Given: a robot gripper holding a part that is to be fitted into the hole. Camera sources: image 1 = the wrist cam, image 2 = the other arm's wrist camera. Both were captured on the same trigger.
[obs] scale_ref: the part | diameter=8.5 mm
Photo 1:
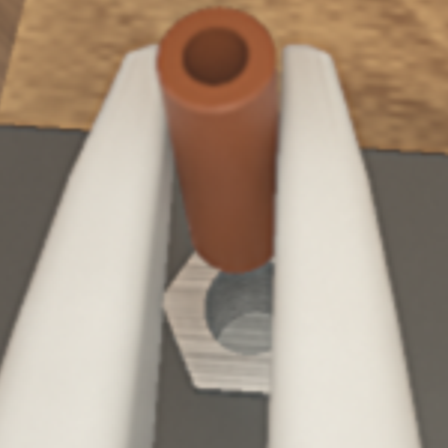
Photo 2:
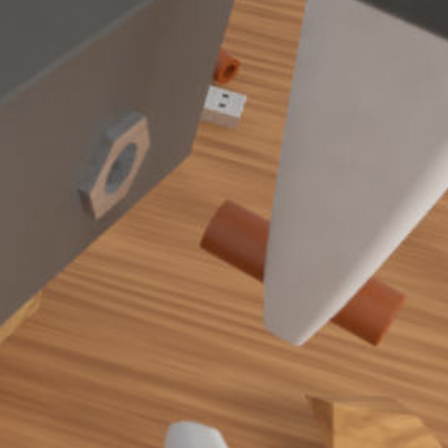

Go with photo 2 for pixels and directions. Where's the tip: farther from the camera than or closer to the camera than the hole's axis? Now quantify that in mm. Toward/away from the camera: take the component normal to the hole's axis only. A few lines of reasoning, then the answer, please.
Photo 2: tip at x=214, y=223, hole at x=121, y=168
Photo 1: tip at x=238, y=225, hole at x=251, y=305
Let g be the gap along the axis, d the offset away from photo 2's camera, and s the offset downward in photo 2
s ≈ 0.8 mm
In photo 2 it looks 16.2 mm out along the axis: 0.95 g + 0.32 d = 16.2
In photo 1 it looks -0.5 mm across the axis (right is positive): -0.64 d + 0.77 s = -0.5
Solving: g = 16.5 mm, d = 1.7 mm
Final answer: Farther, 1.7 mm
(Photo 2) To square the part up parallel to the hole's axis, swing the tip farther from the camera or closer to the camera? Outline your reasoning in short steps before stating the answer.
If it were straight, the part would be seen about 77° from end-on
It's seen about 80° from end-on
Its tail end leans 80 - 77 = 3° farther from the camera, so its tip points closer to the camera
Final answer: Farther
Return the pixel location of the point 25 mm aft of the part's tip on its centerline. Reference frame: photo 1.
x=218, y=80
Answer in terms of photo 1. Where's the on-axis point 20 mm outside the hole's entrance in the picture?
x=244, y=230
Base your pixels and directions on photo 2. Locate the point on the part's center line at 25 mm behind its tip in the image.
x=369, y=309
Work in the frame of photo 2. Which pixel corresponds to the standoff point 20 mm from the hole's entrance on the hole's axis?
x=235, y=228
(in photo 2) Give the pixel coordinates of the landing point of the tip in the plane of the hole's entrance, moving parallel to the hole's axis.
x=121, y=175
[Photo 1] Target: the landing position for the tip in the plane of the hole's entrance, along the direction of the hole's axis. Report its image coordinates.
x=244, y=287
